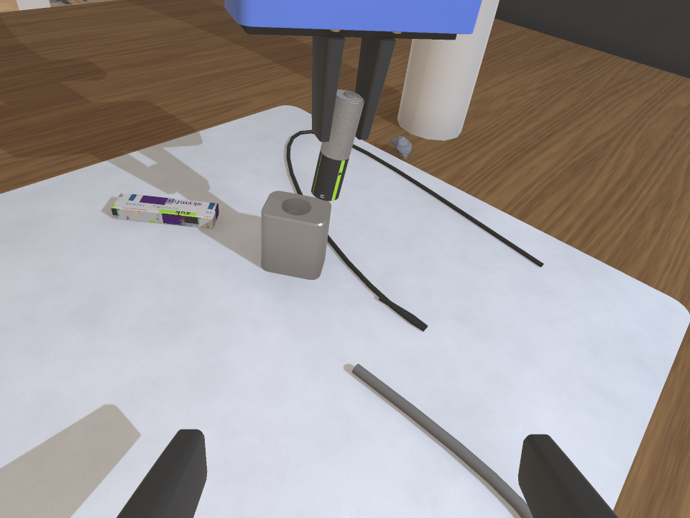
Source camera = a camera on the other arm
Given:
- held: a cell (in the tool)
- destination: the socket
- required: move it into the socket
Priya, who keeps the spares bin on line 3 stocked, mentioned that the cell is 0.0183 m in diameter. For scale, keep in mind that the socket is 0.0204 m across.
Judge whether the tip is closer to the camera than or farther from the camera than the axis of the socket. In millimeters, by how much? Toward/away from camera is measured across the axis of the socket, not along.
7.5 mm closer
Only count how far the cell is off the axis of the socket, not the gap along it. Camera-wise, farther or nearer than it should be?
Nearer
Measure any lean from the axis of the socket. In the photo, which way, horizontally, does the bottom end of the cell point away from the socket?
Left
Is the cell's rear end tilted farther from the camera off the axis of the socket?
yes
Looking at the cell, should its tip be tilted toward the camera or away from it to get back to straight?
away
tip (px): (324, 193)
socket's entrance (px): (296, 206)
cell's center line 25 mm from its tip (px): (333, 159)
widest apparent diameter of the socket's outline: 30 px
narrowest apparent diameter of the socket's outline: 17 px
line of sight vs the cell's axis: 60°
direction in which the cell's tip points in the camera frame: [-0.24, 0.76, 0.60]
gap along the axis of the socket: 17.3 mm
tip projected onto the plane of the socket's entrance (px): (322, 215)
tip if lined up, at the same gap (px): (297, 184)
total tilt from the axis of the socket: 7°
